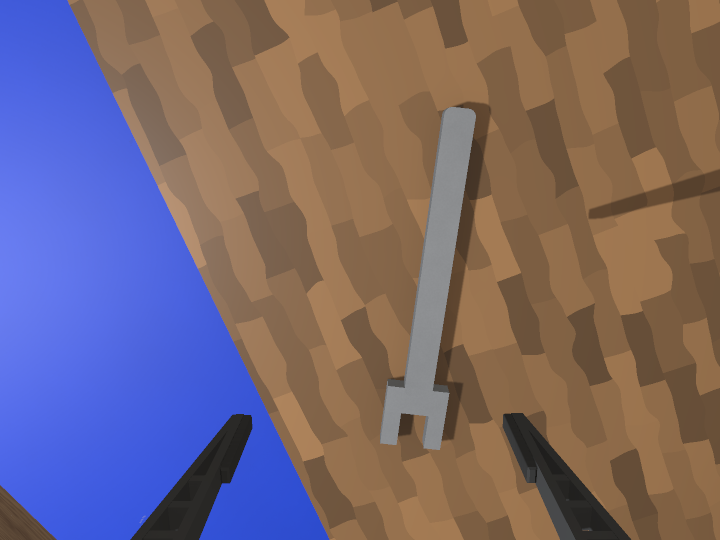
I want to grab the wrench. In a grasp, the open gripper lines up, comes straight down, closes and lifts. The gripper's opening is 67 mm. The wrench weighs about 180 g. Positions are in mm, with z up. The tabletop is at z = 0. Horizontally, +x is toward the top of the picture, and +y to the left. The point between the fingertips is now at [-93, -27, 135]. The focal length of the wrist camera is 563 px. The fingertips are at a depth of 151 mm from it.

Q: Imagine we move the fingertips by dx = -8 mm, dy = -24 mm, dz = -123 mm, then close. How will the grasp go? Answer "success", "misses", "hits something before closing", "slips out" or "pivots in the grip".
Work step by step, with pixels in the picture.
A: Open fingertips: [355, 308] and [494, 306]
Their height above the table: 12 mm
Way in: clear.
Between the pads: nothing. They close 3 mm short of it.
Answer: misses

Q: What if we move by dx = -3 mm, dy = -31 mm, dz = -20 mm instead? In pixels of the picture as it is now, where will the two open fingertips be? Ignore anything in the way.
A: [369, 397] and [592, 396]

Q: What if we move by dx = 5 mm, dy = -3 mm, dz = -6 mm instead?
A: [266, 394] and [509, 392]
